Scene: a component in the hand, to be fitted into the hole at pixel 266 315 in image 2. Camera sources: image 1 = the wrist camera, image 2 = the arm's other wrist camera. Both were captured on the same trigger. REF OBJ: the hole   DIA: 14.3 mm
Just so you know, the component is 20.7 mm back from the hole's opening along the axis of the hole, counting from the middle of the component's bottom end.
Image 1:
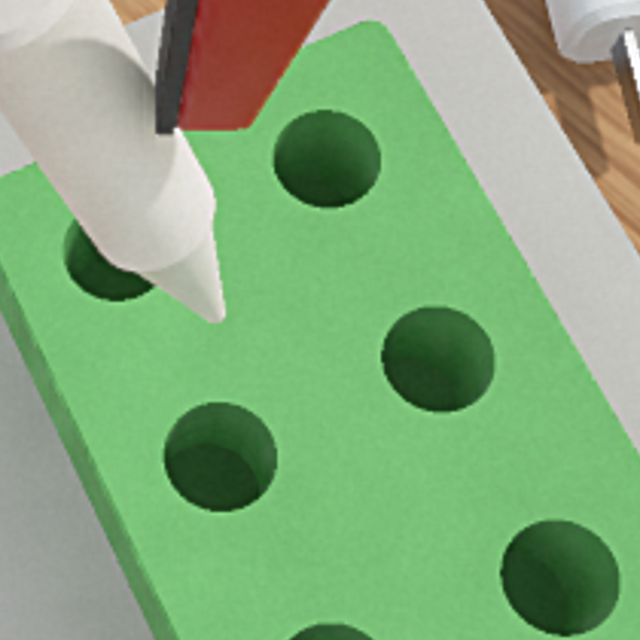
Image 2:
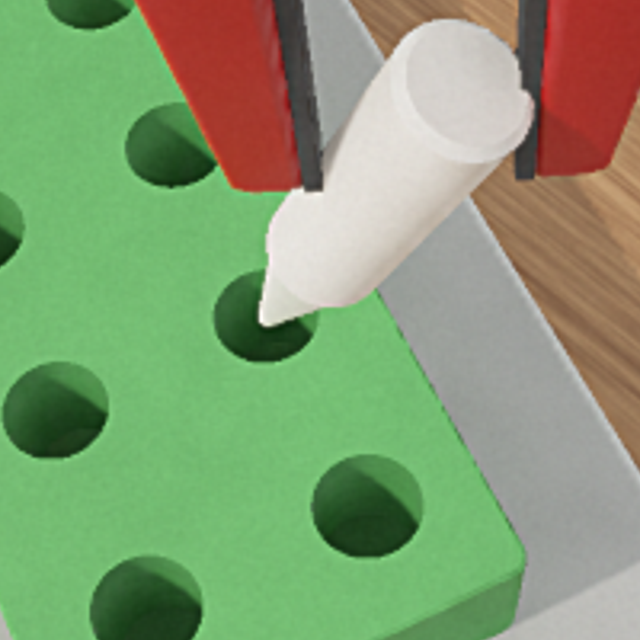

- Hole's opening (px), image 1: (220, 456)
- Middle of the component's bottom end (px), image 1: (215, 314)
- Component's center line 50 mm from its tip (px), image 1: (52, 55)
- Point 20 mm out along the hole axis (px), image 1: (234, 413)
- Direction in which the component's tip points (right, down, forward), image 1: [0.40, 0.41, 0.82]
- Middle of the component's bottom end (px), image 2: (267, 317)
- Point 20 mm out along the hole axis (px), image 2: (252, 237)
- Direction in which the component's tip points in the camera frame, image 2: [-0.29, 0.22, 0.93]
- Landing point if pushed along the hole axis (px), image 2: (280, 393)
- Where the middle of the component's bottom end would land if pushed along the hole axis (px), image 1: (202, 368)
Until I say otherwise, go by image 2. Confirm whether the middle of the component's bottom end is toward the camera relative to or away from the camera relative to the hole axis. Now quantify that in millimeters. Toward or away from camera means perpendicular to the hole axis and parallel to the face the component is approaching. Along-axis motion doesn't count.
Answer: Toward, 11.7 mm
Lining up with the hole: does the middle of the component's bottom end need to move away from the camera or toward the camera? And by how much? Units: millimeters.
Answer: Away, 11.7 mm
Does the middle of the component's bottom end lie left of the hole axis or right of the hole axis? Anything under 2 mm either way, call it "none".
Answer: none
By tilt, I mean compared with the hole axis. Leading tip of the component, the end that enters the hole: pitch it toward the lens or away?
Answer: Toward the lens
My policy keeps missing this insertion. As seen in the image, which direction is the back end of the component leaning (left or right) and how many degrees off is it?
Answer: Right, 19 degrees
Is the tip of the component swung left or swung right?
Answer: It's swung left.
